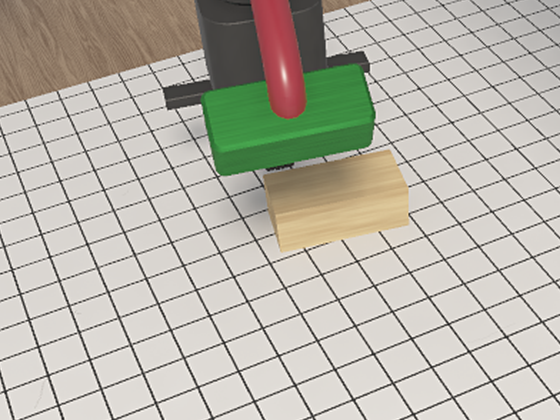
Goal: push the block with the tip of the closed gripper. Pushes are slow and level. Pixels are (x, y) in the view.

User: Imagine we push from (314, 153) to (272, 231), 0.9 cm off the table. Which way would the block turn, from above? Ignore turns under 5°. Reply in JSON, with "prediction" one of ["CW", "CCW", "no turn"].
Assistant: {"prediction": "CCW"}
